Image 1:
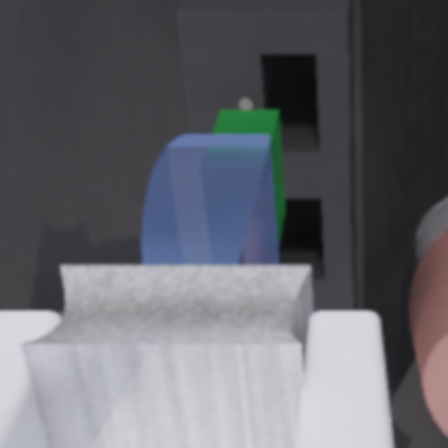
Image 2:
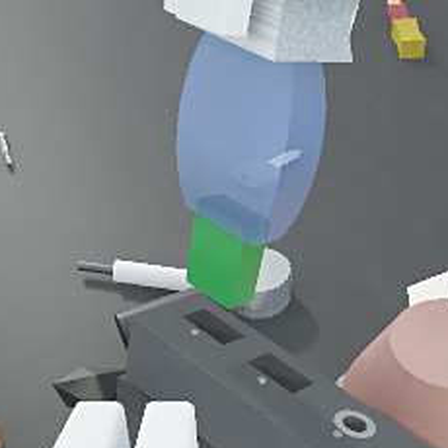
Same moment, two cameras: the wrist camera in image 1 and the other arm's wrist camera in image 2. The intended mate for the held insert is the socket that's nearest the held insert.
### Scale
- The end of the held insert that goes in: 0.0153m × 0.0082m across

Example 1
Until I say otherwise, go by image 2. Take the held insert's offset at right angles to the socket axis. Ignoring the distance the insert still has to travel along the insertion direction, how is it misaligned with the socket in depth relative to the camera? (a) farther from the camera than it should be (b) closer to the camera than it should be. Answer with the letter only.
b
